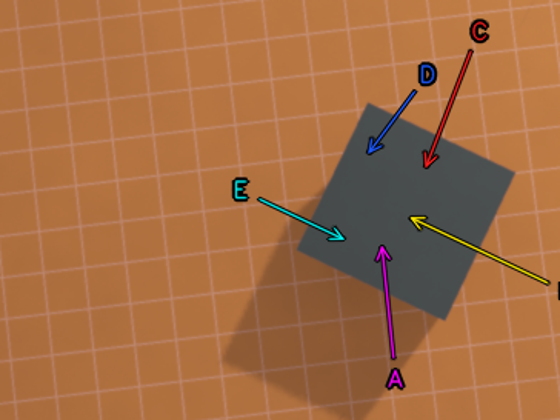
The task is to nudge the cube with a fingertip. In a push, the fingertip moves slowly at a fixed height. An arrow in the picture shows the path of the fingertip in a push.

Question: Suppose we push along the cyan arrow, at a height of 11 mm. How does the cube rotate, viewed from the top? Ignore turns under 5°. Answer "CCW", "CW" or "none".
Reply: CCW
